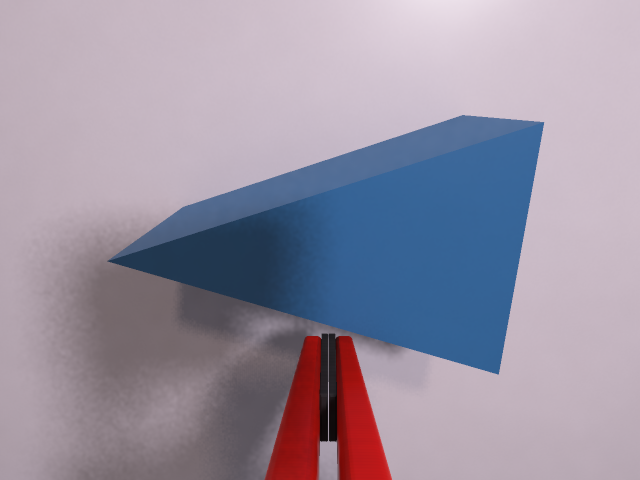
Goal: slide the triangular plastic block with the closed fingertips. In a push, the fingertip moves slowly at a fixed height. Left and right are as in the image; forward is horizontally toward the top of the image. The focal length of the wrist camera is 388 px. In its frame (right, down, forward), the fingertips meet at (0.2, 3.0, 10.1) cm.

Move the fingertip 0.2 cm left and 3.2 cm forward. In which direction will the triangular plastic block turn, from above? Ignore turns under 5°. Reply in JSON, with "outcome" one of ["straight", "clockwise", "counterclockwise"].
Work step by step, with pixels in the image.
The push goes from (328, 353) to (321, 239).
In the image, it goes mostly up.
The center of mass is at (368, 229). Projected to the push's height, it's at (372, 241).
The push's line passes left of the center of mass.
Pushing up, left of the center of mass, turns it clockwise.
Answer: {"outcome": "clockwise"}

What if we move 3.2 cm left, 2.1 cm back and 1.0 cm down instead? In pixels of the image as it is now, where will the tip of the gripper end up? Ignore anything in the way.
(224, 389)

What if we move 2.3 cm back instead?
(327, 421)
